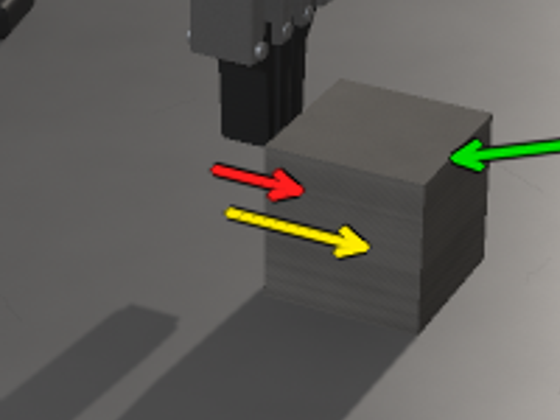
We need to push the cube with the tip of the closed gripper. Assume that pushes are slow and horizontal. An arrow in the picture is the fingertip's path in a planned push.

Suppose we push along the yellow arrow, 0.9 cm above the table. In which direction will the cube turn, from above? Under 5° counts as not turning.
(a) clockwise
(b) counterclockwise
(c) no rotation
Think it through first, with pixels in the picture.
The push goes from (230, 212) to (363, 247).
In the picture, it goes mostly right.
The center of mass is at (377, 204). Projected to the push's height, it's at (376, 249).
The push's line passes through the center of mass.
Pushing right, through the center of mass, slides it with almost no turn.
Answer: c
